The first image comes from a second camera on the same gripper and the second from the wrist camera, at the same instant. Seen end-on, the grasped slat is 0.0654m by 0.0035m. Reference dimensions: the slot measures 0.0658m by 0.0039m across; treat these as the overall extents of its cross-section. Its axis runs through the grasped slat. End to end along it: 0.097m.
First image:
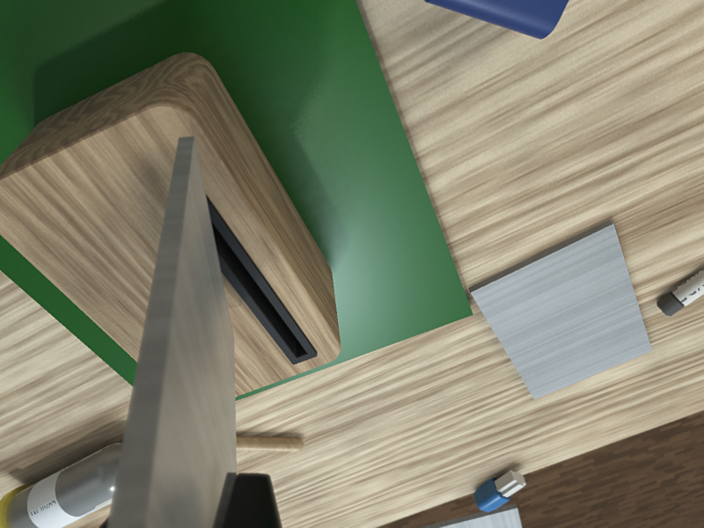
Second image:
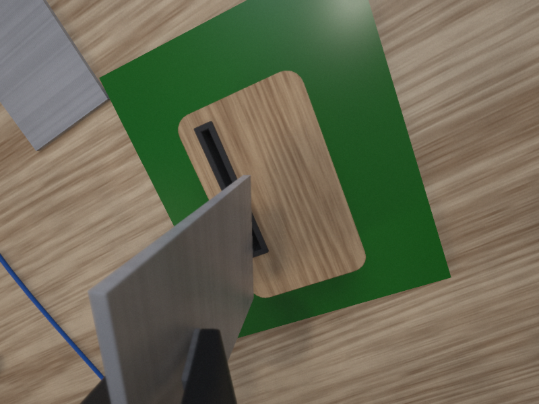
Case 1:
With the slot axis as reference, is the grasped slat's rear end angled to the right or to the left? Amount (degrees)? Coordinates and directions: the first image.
4° right
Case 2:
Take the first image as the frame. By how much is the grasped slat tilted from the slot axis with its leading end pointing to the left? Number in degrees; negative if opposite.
4
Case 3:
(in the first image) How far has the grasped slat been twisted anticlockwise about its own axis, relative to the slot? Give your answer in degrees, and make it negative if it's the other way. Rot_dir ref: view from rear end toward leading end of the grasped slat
-22
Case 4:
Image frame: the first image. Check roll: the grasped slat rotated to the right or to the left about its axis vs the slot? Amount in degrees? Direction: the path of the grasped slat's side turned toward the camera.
22° right
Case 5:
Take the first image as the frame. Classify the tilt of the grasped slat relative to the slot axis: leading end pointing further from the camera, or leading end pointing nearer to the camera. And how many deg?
3° further
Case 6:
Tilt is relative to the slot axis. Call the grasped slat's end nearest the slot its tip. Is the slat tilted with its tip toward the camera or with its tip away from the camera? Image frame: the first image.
It's tilted 3° with its tip away from the camera.
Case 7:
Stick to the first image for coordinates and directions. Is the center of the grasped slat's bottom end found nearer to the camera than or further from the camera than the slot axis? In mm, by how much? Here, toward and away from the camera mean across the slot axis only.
19.3 mm nearer
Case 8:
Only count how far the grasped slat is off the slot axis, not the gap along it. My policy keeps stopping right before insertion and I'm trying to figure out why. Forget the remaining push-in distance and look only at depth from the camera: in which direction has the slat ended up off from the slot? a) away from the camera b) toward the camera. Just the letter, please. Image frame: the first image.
b
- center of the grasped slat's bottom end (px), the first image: (210, 251)
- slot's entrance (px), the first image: (254, 292)
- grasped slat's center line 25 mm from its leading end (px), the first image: (207, 312)
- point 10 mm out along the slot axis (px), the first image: (253, 314)
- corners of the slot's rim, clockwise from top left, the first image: (188, 213), (201, 207), (306, 353), (296, 357)
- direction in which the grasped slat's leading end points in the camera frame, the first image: [-0.19, -0.58, 0.79]
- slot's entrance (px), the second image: (232, 193)
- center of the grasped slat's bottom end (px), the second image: (248, 240)
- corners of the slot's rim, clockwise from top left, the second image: (201, 132), (208, 128), (261, 249), (254, 251)
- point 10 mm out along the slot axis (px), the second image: (228, 198)
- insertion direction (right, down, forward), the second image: [0.11, -0.27, 0.96]
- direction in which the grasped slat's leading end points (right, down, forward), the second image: [0.19, -0.29, 0.94]
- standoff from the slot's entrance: 7.4 mm
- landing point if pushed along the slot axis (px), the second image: (251, 234)
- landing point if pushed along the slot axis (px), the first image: (213, 235)
